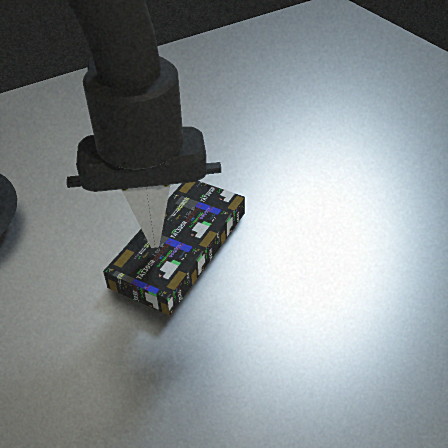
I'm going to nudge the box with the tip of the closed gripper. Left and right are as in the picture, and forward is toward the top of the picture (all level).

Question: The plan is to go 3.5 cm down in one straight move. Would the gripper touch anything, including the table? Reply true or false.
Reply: true
